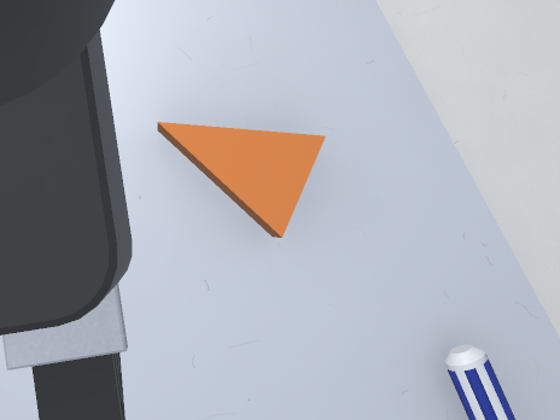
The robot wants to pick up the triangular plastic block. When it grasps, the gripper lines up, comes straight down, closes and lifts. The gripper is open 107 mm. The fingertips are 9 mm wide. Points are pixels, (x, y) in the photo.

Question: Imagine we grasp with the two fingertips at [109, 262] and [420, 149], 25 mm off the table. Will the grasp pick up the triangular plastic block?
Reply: No
